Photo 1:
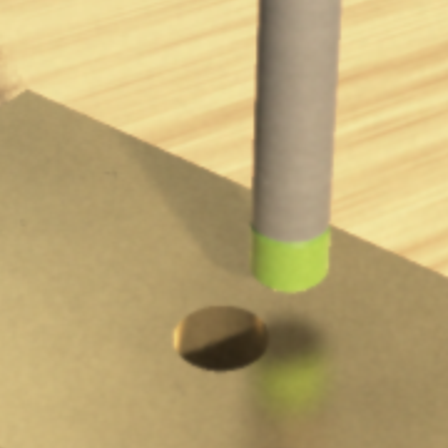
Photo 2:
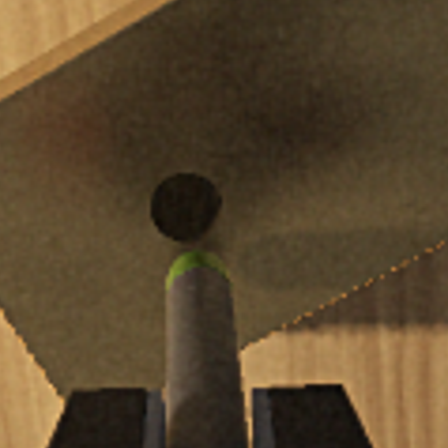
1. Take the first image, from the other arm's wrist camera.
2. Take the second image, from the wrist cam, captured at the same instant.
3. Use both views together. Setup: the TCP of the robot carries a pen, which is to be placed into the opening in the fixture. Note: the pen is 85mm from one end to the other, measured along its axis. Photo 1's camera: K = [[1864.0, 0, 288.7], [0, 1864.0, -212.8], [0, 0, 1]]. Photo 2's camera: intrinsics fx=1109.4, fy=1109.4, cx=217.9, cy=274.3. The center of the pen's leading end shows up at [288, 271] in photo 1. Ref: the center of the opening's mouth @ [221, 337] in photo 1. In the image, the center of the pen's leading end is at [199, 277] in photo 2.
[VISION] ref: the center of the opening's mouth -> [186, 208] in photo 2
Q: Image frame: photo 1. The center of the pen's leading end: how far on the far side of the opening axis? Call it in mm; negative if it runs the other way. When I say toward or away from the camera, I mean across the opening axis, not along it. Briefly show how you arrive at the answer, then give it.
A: Photo 1: leading end at [288, 271], opening at [221, 337]
Photo 2: leading end at [199, 277], opening at [186, 208]
Let g be the gap along the axis, d the offset away from photo 1's camera, and s the offset to the right in photo 1
s ≈ 8.6 mm
In photo 1 it looks 8.2 mm out along the axis: 0.75 g + 0.66 d - 0.02 s = 8.2
In photo 2 it looks 2.4 mm across the axis (right is positive): 0.92 d - 0.39 s = 2.4
Solving: g = 5.7 mm, d = 6.3 mm
Answer: 6.3
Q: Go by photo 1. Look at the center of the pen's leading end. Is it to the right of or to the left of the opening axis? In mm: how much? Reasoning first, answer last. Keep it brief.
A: Leading end at [288, 271], opening at [221, 337]
Gap along the axis ≈ 5.6 mm
Pushed straight in, it lands at [287, 305]
Its miss has a component of 66.0 px right
Scale that way ≈ 7.68 px/mm
Offset = 66.0 / 7.68 = 8.6 mm
Answer: 8.6 mm right
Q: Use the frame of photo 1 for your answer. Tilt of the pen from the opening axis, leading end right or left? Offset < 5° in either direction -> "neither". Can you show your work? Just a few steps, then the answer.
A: Leading end at [288, 271]
30 mm back along its center line: [296, 75]
If it were straight, that would be at [291, 78]
The difference has a component of 5.5 px right
At about 8.08 px/mm, that's 5.5 / 8.08 = 0.7 mm
Its rear end leans asin(0.7 / 30) = 1° that way, so its leading end points left
Answer: neither
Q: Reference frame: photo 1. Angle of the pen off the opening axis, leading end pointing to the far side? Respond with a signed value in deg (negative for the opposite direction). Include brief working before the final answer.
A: Leading end at [288, 271]
30 mm back along its center line: [296, 75]
If it were straight, that would be at [291, 78]
The difference has a component of 3.6 px to the far side
At about 4.57 px/mm, that's 3.6 / 4.57 = 0.8 mm
Its rear end leans asin(0.8 / 30) = 2° that way, so its leading end points to the near side
Answer: -2
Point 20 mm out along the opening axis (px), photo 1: [221, 212]
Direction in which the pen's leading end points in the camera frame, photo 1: [-0.04, 0.92, 0.40]
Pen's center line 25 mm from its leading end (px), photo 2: [202, 340]
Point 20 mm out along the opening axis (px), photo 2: [185, 245]
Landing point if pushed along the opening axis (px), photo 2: [198, 266]
